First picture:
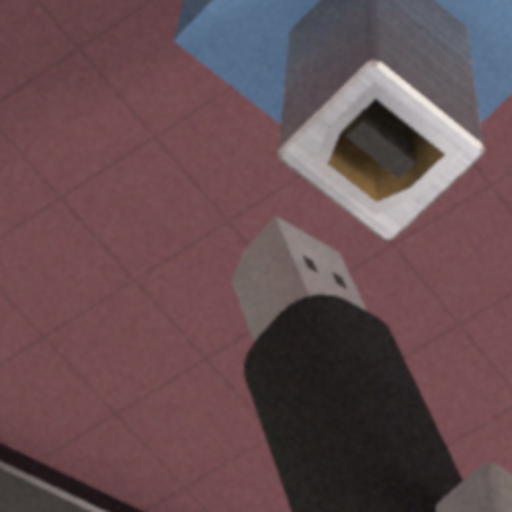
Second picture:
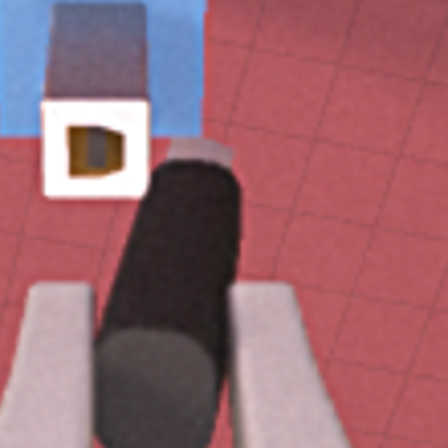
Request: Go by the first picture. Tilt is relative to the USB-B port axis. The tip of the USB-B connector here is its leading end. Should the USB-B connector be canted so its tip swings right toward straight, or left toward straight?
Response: Right
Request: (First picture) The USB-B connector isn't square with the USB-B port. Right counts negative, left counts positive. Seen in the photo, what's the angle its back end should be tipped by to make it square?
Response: 17.4°
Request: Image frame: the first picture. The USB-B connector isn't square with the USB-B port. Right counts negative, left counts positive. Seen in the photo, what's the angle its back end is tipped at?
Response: -17.4°
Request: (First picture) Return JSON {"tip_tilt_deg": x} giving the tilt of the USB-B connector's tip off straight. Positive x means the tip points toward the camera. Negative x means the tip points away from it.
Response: {"tip_tilt_deg": 3.7}
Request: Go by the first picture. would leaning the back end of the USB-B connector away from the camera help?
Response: no
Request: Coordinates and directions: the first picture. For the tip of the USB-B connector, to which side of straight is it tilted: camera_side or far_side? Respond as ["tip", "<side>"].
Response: ["tip", "camera_side"]
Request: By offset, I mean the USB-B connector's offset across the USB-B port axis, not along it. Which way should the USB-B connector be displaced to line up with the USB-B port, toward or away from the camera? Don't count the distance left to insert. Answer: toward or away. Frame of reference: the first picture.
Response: toward
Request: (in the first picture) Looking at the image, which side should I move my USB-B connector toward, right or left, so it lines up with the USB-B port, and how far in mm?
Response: Right, 9 mm
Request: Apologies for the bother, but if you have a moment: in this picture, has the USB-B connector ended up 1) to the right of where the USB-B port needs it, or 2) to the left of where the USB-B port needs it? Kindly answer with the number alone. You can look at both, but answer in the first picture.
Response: 2
